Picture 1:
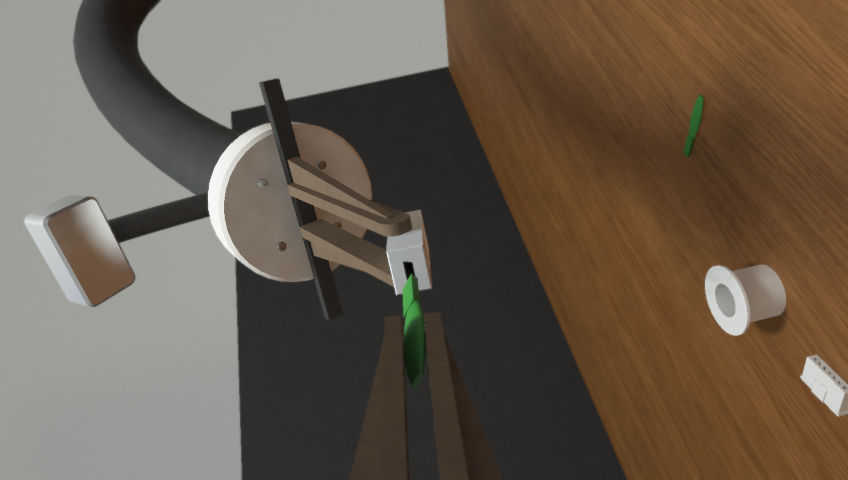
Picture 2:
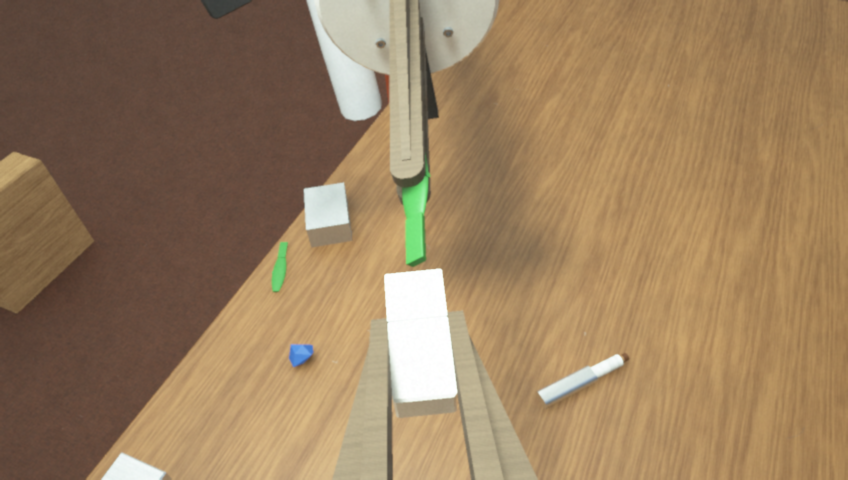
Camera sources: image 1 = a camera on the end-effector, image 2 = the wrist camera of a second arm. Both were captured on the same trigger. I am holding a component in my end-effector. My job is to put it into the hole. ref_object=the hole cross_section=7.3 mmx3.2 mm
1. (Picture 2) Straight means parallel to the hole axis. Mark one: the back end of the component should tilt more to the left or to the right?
left
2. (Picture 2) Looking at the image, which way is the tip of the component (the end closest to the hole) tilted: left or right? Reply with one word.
left
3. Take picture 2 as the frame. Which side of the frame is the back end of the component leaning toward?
Right
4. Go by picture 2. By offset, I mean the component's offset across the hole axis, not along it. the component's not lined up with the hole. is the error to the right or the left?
to the right
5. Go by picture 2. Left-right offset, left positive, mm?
-1 mm
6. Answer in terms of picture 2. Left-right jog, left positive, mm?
1 mm
